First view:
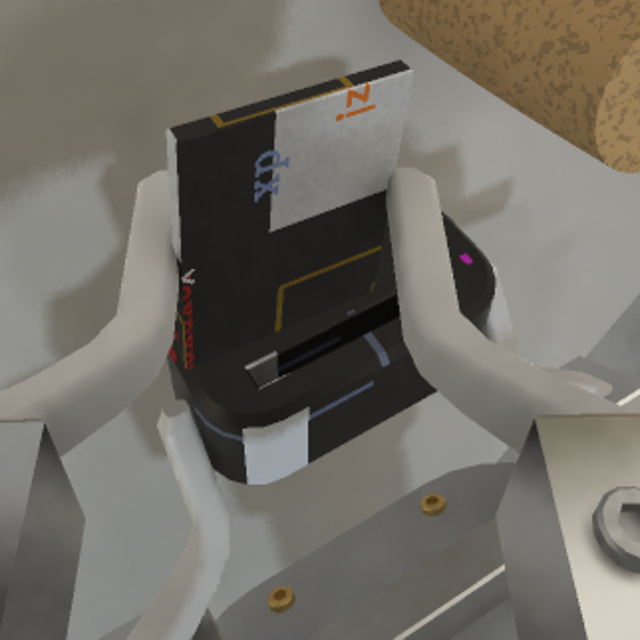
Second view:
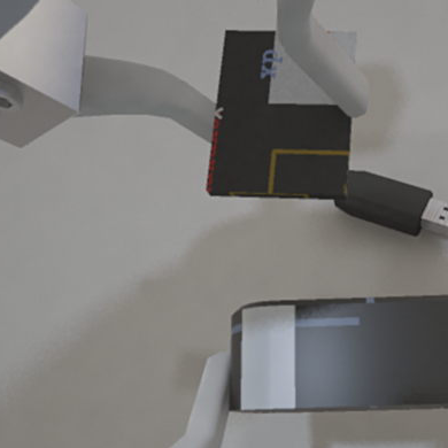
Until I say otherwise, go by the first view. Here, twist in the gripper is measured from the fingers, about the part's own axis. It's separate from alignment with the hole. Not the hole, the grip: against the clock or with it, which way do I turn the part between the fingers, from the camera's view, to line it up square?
with
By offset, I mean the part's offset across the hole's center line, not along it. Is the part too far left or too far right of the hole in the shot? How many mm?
Left, 6.7 mm
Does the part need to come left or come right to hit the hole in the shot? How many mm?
Right, 6.7 mm
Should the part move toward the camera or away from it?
away
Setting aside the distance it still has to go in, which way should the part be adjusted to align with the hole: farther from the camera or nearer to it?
Farther
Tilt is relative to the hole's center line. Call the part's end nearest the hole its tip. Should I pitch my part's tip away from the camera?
Yes.
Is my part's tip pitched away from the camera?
No.
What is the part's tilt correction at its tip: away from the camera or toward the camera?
The tip needs 3° away from the camera.
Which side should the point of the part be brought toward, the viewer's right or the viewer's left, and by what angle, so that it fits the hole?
The viewer's right, 3°
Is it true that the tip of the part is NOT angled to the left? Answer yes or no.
no
